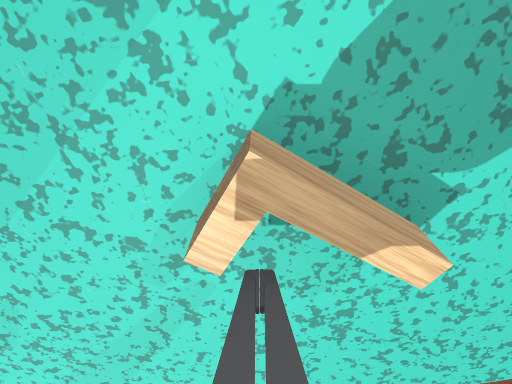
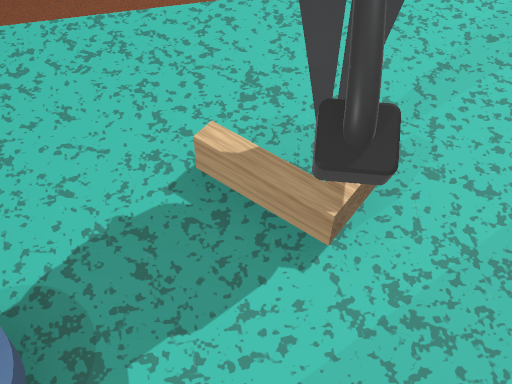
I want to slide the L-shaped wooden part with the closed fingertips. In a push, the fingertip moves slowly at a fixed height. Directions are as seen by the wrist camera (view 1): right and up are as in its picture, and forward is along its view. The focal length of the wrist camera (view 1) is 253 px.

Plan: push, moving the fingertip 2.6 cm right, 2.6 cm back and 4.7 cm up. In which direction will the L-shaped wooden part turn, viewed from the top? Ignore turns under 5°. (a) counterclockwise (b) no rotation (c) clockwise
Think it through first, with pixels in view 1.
The push goes from [259, 272] to [318, 185].
In view 1, it goes mostly up.
The center of mass is at [306, 213]. Projected to the push's height, it's at [309, 223].
The push's line passes left of the center of mass.
Pushing up, left of the center of mass, turns it clockwise.
Answer: c
